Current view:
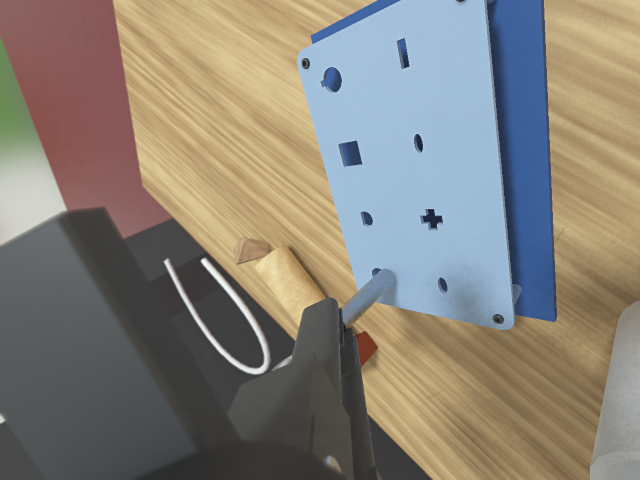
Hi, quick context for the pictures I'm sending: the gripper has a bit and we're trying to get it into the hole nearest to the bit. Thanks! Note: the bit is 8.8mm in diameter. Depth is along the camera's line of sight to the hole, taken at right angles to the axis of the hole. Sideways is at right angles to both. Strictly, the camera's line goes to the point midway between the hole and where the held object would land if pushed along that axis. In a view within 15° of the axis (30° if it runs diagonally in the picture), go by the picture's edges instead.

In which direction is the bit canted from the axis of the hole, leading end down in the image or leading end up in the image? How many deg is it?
0°
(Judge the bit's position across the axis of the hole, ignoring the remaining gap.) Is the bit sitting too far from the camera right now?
No
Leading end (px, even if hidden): [388, 275]
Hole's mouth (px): [379, 276]
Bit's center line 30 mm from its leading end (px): [352, 310]
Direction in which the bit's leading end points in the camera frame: [0.64, -0.43, 0.64]
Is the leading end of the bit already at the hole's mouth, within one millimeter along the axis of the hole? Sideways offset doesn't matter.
Yes
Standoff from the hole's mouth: 0.7 mm
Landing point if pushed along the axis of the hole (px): [389, 275]
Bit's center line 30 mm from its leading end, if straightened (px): [351, 310]
